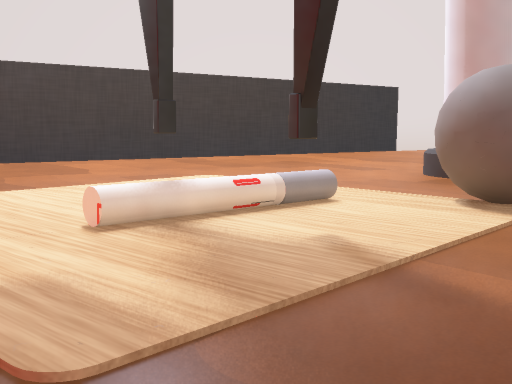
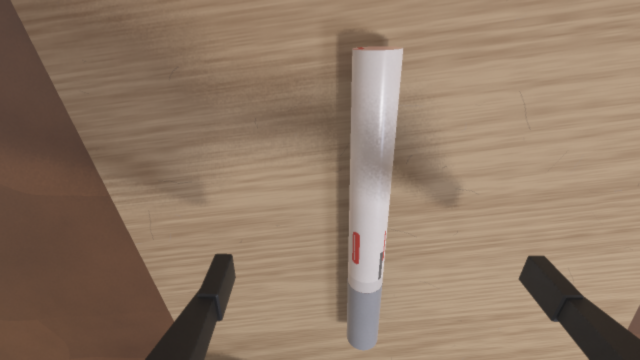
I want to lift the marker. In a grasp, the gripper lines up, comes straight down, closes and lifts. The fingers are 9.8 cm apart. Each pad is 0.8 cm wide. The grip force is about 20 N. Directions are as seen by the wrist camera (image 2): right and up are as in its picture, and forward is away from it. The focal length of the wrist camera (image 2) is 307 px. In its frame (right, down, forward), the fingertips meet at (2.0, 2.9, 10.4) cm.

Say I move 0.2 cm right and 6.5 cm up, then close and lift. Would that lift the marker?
Yes

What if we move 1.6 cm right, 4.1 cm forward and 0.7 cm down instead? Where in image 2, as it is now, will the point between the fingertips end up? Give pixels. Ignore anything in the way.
(395, 256)

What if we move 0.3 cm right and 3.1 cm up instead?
(388, 175)

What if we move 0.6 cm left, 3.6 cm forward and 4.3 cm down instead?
(351, 337)

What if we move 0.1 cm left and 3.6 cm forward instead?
(360, 244)
